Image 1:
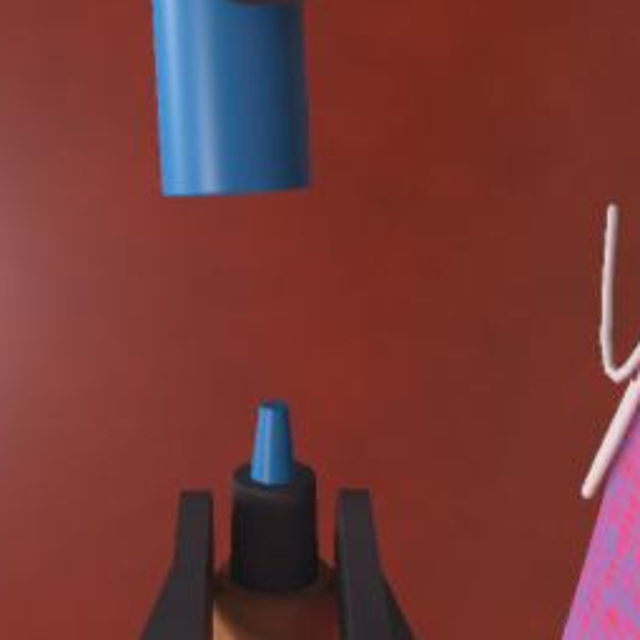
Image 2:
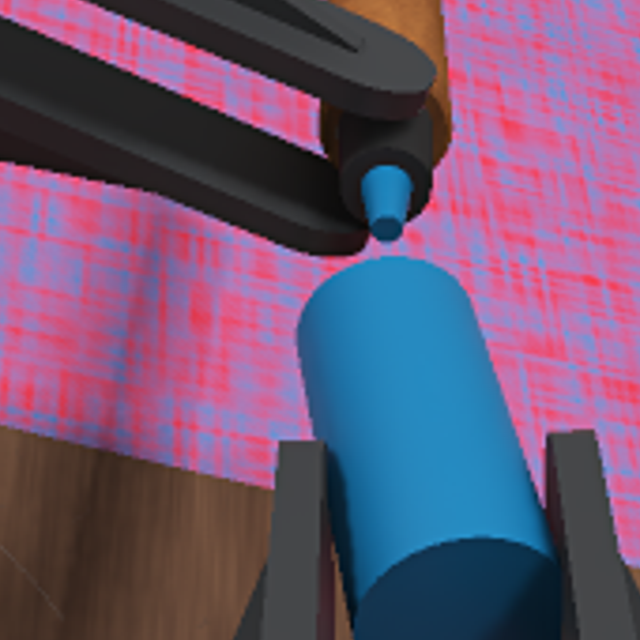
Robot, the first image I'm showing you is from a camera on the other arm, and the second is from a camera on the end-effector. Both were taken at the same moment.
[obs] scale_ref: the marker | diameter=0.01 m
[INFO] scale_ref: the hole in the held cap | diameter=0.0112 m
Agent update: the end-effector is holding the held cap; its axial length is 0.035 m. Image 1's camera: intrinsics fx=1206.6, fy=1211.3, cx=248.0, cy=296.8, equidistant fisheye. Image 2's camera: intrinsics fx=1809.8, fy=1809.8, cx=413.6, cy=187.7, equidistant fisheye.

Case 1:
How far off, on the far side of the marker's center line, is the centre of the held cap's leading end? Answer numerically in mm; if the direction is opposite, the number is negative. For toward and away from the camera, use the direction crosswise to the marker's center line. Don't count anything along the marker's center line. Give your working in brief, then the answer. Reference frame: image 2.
Image 2: leading end at [385, 331], marker at [387, 229]
Image 1: leading end at [237, 191], marker at [274, 405]
Let g be the gap along the axis, d the offset away from image 2's camera, and s the offset to the right in image 2
s ≈ -0.3 mm
In image 2 it looks 8.4 mm out along the axis: 0.51 g + 0.86 d = 8.4
In image 1 it looks 21.2 mm out along the axis: 0.94 g + 0.12 d + 0.31 s = 21.2
Solving: g = 23.2 mm, d = -4.0 mm
Final answer: -4.0
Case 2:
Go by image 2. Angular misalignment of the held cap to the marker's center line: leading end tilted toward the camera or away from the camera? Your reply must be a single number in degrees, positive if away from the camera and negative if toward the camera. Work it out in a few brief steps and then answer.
If it were straight, the held cap would be seen about 34° from end-on
It's seen about 35° from end-on
Its rear end leans 35 - 34 = 1° away from the camera, so its leading end points toward the camera
Final answer: -1
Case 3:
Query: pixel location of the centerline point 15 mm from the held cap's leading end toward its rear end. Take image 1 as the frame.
[229, 42]
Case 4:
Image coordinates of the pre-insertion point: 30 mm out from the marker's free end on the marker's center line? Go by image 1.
[273, 121]
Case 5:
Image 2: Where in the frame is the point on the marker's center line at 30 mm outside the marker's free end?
[390, 419]
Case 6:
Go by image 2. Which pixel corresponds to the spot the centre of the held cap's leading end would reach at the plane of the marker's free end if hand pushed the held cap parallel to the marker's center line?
[383, 193]
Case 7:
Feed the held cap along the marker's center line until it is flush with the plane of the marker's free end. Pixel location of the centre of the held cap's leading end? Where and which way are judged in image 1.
[239, 410]
